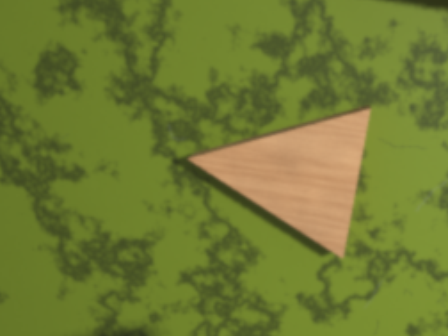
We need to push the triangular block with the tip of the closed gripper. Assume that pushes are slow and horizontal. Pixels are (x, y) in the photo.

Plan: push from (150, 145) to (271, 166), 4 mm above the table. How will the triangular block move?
It slides along with almost no turn.
